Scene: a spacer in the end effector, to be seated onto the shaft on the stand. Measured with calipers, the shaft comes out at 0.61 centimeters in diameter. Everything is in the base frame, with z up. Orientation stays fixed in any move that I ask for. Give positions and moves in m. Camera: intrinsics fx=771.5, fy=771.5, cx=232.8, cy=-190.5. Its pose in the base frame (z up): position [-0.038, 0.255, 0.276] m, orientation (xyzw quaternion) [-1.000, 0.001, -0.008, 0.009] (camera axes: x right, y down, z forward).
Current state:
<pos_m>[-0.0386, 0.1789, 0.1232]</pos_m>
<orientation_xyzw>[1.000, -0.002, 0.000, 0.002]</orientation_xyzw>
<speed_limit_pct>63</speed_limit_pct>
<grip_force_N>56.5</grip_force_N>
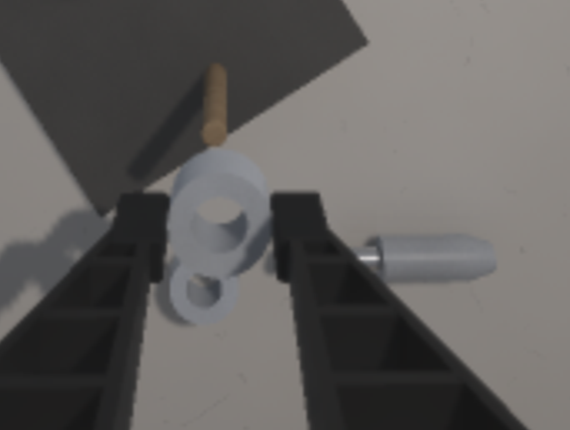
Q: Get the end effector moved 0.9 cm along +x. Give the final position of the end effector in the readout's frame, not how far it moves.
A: [-0.0296, 0.1789, 0.1232]
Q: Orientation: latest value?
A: [1.000, -0.002, 0.000, 0.002]
